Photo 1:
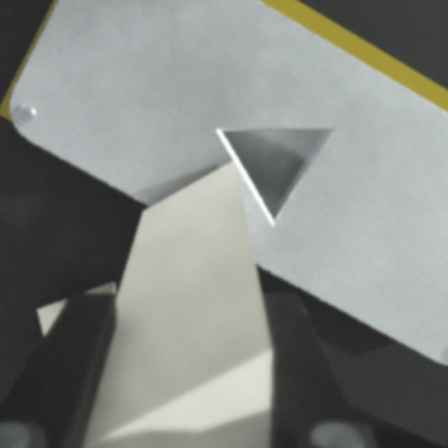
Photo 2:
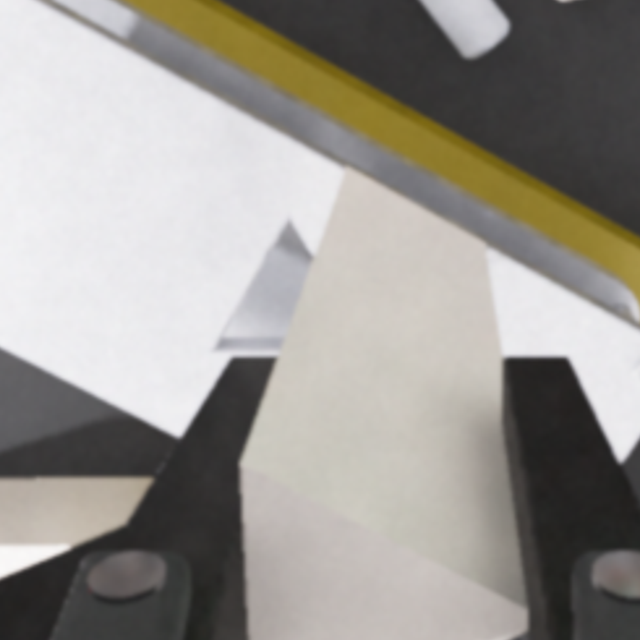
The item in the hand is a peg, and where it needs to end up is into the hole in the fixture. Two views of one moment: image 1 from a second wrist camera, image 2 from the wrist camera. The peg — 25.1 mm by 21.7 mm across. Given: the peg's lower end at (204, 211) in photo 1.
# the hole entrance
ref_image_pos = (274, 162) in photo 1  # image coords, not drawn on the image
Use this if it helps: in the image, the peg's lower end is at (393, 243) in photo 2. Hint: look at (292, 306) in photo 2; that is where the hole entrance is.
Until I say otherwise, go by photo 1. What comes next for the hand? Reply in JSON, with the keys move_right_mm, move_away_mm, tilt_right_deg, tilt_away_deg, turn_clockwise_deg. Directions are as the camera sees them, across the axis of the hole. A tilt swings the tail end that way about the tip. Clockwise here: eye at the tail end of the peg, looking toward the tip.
{"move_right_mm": 18.5, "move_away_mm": -8.1, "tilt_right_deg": 0, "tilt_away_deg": 0, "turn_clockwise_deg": 30}
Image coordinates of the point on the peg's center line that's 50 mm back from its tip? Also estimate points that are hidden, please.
(203, 298)
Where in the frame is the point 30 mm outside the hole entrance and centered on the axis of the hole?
(290, 196)
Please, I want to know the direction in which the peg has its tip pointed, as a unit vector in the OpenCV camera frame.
[0.00, -0.23, 0.97]
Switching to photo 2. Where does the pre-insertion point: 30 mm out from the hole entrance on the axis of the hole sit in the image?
(262, 387)
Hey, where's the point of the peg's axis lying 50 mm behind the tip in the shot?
(377, 379)
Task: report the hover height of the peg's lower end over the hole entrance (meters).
0.0022 m
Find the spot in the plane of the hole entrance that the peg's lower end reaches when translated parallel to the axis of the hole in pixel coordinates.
(394, 239)
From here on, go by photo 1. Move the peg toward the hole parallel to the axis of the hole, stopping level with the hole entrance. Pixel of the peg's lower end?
(204, 208)
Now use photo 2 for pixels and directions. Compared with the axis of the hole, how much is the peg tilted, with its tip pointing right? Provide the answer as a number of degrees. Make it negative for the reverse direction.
0
